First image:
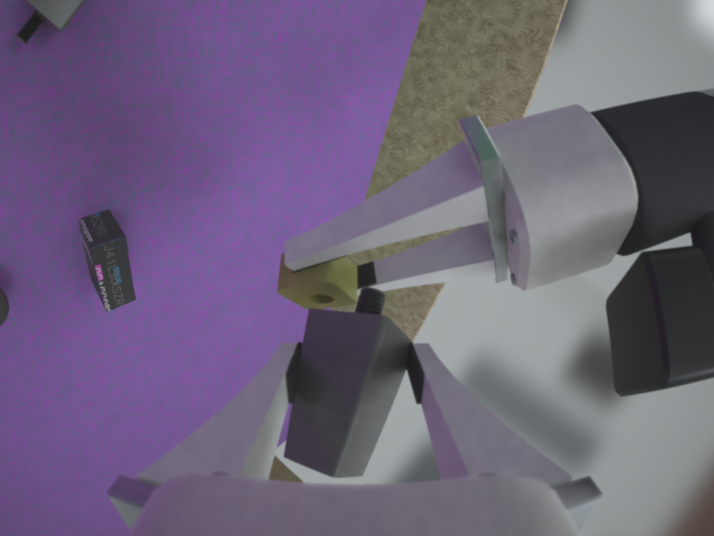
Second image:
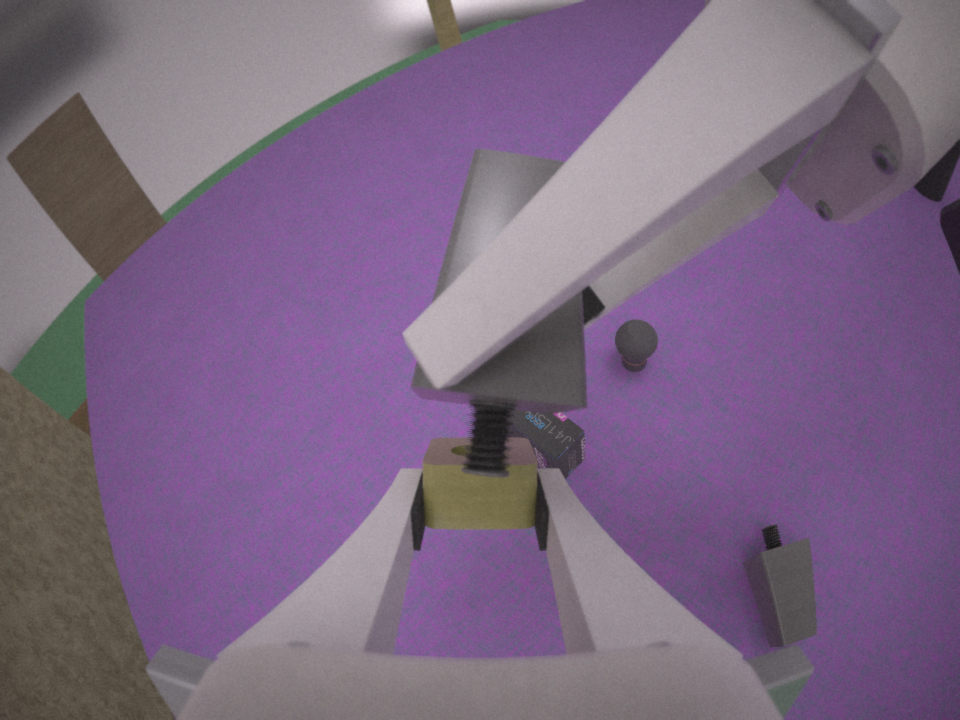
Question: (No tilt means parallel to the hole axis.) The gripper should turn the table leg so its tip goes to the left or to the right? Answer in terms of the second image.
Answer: So the tip goes to the right.

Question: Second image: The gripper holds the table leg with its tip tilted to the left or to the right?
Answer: The tip is tilted to the left.

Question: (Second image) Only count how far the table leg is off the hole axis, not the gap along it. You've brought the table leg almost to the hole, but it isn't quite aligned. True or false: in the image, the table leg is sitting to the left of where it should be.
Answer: False

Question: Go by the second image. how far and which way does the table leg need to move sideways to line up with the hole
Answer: 3 mm left

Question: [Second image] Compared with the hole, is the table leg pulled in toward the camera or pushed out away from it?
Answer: Pulled in

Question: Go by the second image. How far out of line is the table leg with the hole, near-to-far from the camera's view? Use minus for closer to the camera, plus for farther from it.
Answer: -24 mm

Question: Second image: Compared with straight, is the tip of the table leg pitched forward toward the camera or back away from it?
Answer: The tip is pitched forward toward the camera.
